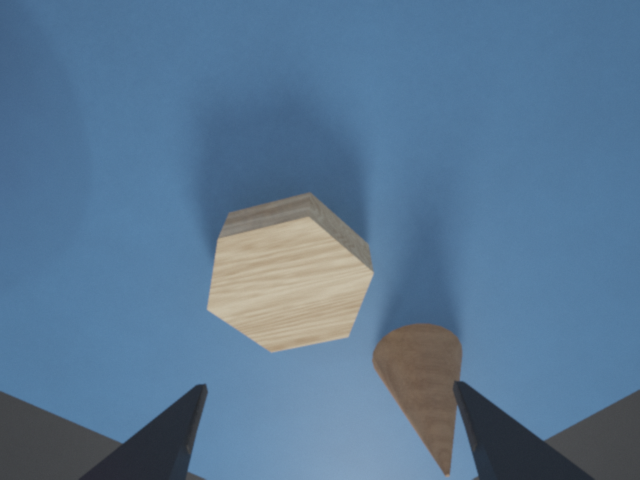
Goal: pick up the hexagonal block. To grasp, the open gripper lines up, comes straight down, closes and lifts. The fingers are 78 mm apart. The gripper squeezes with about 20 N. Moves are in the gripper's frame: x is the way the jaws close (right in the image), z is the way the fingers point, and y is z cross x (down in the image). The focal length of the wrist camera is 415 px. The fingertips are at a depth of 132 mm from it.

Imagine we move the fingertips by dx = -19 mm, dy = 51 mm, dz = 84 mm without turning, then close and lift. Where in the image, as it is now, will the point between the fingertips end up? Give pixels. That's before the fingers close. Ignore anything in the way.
(293, 325)

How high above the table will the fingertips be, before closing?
9 mm

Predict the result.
It slips out as the fingers close.
